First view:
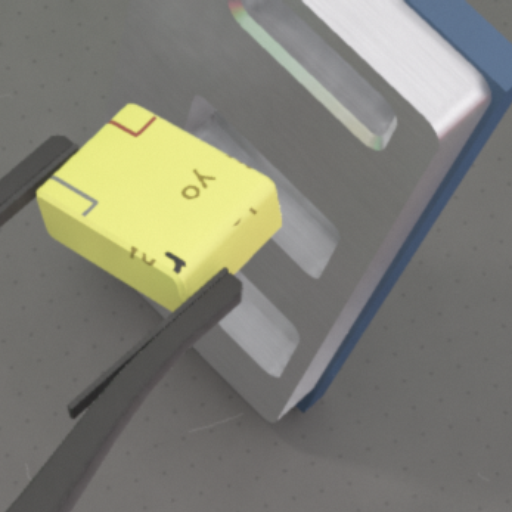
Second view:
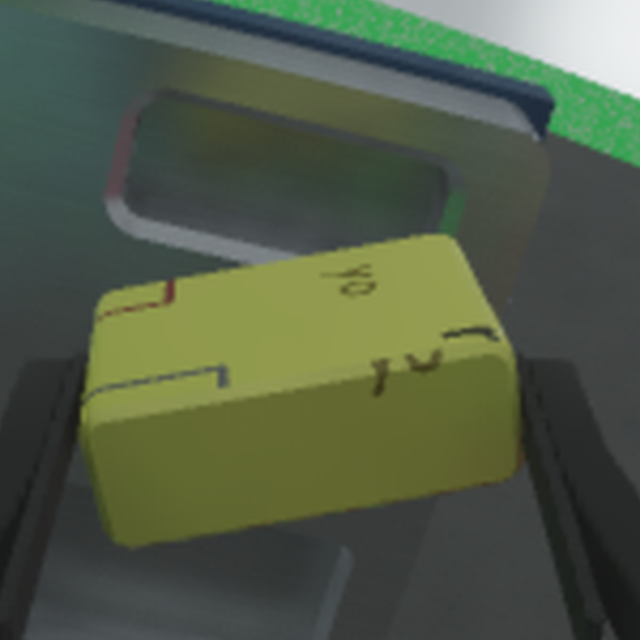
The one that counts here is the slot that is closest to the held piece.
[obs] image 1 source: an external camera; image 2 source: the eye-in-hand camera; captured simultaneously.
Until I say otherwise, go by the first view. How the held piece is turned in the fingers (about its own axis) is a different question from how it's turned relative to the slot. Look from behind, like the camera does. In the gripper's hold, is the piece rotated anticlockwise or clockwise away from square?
It's rotated anticlockwise by 9 degrees.
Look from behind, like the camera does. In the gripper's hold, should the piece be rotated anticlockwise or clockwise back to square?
It should be rotated clockwise by 9 degrees.
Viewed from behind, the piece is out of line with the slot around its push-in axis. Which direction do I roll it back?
Clockwise
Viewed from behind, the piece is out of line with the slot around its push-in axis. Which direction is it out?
Counterclockwise
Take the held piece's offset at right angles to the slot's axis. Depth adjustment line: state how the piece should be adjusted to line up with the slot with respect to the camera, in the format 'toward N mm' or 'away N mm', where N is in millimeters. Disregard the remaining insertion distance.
toward 4 mm
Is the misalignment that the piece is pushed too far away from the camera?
Yes
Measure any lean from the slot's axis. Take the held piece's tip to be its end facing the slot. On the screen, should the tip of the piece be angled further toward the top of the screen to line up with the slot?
No
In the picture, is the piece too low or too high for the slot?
It's too low in the picture.
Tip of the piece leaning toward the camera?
No
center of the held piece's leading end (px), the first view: (206, 162)
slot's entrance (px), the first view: (310, 60)
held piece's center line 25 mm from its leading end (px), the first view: (124, 241)
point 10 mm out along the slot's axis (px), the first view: (275, 89)
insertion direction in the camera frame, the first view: [0.74, -0.64, 0.19]
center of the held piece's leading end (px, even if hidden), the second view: (285, 321)
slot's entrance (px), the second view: (285, 195)
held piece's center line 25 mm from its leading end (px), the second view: (303, 429)
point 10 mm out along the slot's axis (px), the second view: (285, 222)
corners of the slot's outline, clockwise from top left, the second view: (141, 96), (459, 174), (422, 290), (114, 217)
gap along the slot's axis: 30 mm
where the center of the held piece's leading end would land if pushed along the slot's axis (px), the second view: (286, 224)
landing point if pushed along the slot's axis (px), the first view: (310, 72)
